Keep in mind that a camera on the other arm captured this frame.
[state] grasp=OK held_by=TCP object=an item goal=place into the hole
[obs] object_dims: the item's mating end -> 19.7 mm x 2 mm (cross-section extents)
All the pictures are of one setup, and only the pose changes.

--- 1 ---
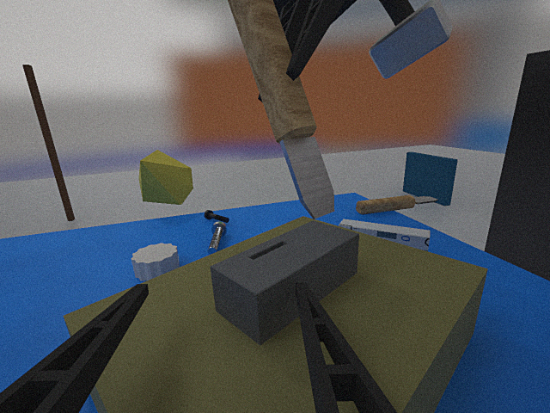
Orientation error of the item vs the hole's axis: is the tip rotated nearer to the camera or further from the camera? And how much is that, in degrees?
19° nearer
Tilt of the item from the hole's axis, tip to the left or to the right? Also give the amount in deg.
18° right
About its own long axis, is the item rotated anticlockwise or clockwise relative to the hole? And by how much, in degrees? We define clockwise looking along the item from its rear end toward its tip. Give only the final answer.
0°
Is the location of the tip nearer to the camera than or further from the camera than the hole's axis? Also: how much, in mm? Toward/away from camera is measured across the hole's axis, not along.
4.2 mm nearer
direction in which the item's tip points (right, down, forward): [0.32, 0.95, -0.02]

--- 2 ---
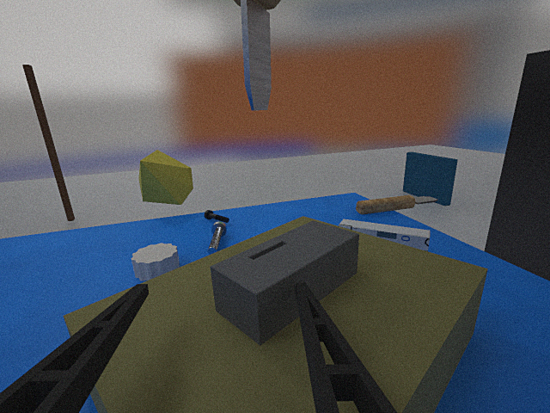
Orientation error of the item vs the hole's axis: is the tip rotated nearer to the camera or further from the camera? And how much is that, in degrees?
1° further
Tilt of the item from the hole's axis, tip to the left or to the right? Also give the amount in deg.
1° left
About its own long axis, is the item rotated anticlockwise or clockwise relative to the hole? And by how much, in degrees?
26° anticlockwise
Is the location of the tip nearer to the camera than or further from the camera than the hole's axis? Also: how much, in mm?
3.0 mm nearer
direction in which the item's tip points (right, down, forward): [0.02, 0.94, 0.34]

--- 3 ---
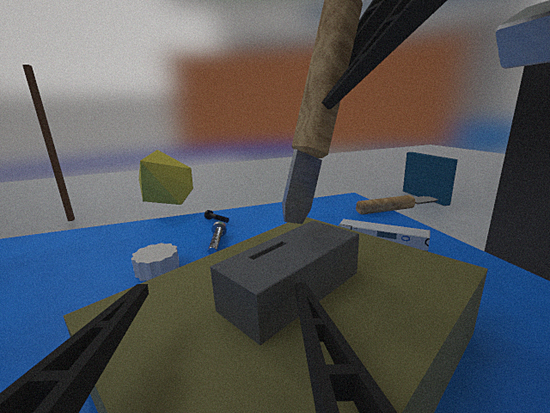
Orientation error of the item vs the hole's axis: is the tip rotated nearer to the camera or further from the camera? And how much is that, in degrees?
16° nearer
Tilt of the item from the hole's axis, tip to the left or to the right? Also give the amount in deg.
15° left
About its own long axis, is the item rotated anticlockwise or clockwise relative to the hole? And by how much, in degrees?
0°
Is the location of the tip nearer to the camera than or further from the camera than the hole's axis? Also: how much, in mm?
12.4 mm further
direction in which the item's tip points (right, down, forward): [-0.22, 0.97, 0.06]

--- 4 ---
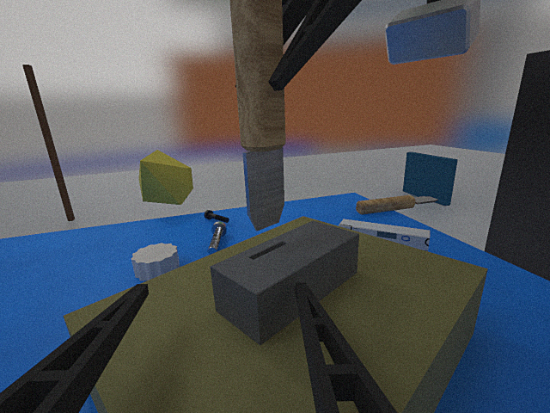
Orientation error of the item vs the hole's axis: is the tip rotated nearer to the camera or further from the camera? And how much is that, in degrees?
0°
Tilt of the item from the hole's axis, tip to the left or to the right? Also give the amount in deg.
0°
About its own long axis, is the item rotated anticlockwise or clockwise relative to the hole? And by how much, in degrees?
0°
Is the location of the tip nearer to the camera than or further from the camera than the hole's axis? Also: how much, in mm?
0.0 mm
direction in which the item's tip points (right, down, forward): [0.04, 0.94, 0.33]

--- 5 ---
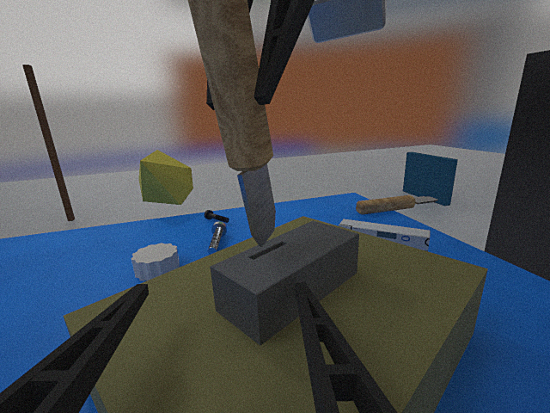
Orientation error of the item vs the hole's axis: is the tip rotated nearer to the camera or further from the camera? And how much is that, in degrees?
8° further
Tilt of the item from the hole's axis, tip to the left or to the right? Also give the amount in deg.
7° right
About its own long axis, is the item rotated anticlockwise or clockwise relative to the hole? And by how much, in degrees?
21° anticlockwise
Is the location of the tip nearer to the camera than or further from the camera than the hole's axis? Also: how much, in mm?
3.4 mm nearer
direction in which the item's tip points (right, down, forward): [0.16, 0.88, 0.45]

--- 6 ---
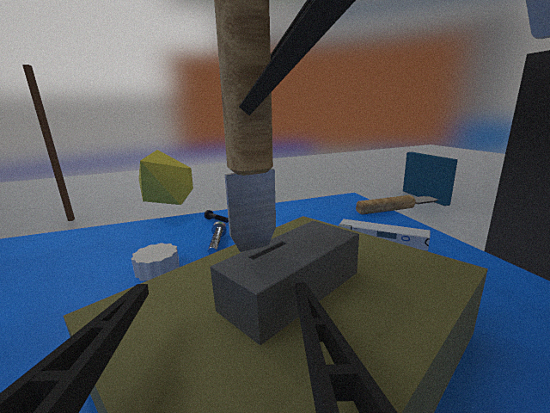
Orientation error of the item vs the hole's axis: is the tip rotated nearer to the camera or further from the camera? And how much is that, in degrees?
1° further
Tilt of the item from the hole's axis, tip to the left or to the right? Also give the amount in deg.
1° left
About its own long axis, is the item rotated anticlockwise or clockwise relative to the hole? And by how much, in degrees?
18° clockwise
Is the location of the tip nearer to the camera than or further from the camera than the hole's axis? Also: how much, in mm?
5.7 mm nearer
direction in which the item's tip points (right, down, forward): [0.02, 0.94, 0.34]

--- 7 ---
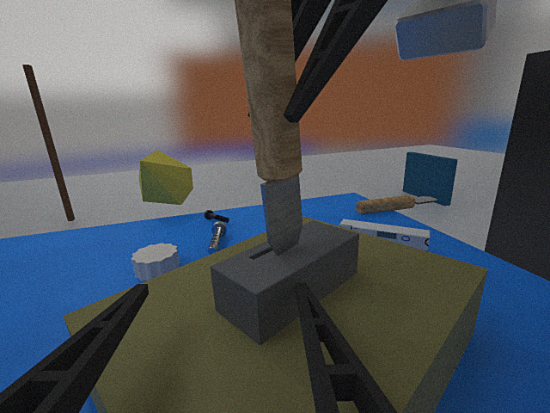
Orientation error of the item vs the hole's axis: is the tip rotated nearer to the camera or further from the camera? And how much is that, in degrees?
4° further
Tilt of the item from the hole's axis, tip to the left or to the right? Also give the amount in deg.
4° right
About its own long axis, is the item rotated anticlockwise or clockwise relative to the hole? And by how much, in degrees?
0°
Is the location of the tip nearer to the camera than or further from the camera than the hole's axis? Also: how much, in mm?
1.9 mm nearer
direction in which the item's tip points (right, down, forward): [0.10, 0.91, 0.40]

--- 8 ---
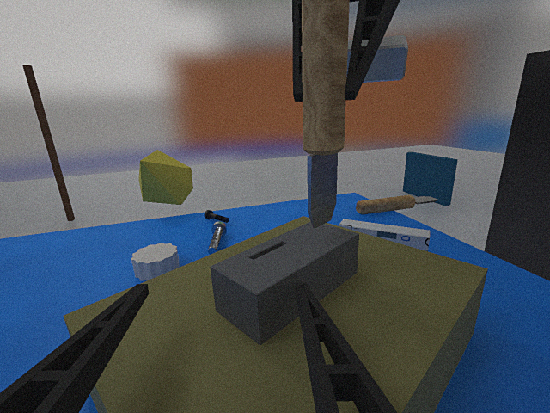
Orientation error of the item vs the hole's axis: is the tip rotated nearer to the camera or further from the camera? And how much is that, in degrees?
0°
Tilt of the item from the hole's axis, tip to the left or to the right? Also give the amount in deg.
0°
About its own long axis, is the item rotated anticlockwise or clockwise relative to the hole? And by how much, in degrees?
2° anticlockwise
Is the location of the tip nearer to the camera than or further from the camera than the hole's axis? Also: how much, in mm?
10.8 mm further
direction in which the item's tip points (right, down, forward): [0.04, 0.94, 0.33]
